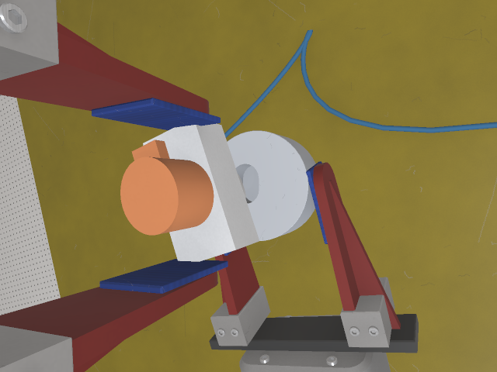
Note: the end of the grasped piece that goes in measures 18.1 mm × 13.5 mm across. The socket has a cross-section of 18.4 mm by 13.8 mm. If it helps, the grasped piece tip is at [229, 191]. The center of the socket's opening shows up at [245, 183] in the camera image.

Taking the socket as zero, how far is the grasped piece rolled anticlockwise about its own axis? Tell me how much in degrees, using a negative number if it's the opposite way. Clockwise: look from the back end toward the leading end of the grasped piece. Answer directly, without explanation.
18.3

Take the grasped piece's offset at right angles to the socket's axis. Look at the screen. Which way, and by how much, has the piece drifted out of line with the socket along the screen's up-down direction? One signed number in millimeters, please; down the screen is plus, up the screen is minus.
+3 mm

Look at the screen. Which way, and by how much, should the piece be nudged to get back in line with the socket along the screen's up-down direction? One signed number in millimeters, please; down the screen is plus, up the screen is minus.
-3 mm

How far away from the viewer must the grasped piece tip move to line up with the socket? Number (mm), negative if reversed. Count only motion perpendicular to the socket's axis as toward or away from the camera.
4

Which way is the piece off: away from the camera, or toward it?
toward

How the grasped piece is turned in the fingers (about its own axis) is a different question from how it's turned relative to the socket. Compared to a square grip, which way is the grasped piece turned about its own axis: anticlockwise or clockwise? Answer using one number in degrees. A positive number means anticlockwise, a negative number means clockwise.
16.6

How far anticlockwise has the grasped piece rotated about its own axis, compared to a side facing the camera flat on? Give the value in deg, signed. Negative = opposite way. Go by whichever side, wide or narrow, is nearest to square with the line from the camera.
16.2

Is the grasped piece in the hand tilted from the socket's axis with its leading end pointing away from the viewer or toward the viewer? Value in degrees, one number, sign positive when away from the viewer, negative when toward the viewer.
0.7

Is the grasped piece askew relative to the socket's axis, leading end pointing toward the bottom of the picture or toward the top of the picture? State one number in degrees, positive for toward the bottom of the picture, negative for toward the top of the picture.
-0.3

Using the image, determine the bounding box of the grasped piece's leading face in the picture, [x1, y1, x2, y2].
[214, 170, 245, 211]

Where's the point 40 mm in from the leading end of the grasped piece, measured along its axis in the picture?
[169, 194]

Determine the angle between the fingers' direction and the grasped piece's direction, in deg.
1.3 degrees

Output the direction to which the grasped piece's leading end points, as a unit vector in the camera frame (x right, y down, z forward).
[0.42, -0.02, 0.91]

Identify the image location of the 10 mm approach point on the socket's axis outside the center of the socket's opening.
[235, 184]

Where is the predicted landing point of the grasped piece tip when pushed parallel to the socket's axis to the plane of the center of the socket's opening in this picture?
[253, 189]
